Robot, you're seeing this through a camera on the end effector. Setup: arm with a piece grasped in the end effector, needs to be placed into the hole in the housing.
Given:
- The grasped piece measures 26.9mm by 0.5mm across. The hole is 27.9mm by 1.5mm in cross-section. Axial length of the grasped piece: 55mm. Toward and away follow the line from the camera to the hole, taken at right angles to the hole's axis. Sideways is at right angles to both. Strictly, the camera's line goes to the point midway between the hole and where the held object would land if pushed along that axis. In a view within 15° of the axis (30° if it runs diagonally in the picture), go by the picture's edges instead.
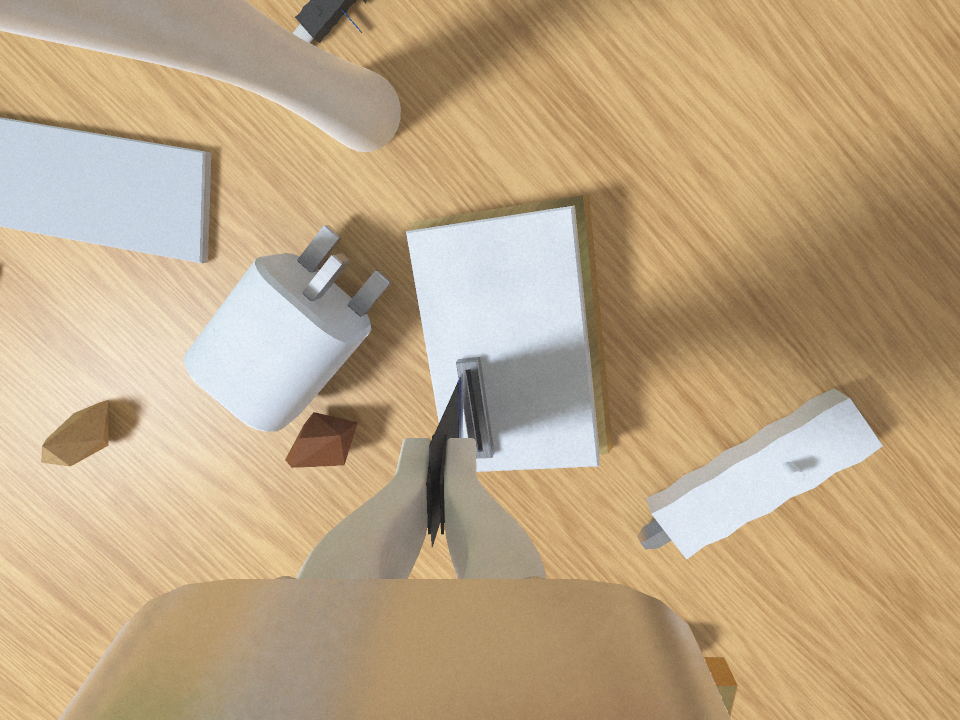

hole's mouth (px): (474,411)
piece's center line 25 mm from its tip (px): (450,444)
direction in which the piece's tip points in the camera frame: [0.12, -0.29, 0.95]
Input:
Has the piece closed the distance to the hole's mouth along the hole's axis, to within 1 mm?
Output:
yes
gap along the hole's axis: 0.7 mm
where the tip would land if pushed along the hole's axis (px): (462,411)
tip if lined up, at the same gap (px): (473,412)
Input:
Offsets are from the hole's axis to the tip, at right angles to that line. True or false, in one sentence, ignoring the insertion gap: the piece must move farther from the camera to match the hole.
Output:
False, it must not move farther from the camera.
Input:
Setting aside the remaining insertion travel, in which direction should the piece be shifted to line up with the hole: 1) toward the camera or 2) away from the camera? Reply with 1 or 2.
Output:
1
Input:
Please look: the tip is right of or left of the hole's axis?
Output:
left
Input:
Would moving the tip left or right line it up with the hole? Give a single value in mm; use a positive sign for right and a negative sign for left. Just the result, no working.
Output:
3.1
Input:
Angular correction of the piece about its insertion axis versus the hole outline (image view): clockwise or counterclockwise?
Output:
counterclockwise
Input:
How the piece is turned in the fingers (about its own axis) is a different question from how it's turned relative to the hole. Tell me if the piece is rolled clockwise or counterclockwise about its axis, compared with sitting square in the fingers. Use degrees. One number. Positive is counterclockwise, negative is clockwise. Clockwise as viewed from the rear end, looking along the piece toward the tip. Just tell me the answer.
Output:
0
